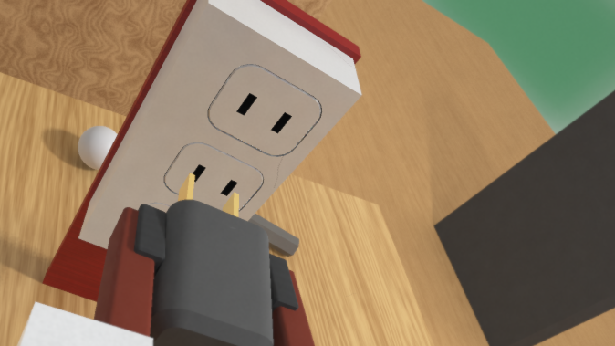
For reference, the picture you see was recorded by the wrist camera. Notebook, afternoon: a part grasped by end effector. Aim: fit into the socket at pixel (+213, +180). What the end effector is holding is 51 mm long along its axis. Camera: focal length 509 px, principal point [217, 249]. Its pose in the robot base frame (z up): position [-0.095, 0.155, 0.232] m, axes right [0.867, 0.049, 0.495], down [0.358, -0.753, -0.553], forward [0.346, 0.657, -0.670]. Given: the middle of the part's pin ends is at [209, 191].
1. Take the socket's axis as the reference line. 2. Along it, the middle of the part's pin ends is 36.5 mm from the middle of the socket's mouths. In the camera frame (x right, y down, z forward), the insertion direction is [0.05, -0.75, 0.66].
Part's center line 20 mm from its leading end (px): [205, 246]
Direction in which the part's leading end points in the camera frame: [0.04, -0.73, 0.69]
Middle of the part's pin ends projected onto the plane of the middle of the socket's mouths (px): [216, 110]
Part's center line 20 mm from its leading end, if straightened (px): [204, 248]
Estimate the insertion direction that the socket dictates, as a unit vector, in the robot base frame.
[0.00, 1.00, 0.00]
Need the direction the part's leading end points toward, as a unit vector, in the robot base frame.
[0.01, 1.00, -0.04]
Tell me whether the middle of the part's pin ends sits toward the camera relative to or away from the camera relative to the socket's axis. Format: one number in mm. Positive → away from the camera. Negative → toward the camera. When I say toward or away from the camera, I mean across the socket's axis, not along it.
-28
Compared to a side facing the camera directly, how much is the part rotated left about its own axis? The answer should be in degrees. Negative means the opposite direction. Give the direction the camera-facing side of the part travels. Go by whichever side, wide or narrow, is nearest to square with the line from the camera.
-24
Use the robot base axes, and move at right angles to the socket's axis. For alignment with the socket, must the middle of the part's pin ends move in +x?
Yes
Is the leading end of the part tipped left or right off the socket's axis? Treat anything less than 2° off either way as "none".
none
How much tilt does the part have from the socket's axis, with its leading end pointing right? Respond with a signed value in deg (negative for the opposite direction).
-1
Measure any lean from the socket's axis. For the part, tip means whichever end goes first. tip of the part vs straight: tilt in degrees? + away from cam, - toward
+2°
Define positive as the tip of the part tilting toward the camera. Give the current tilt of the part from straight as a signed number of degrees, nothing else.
-2
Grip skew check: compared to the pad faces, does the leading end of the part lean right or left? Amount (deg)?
0°
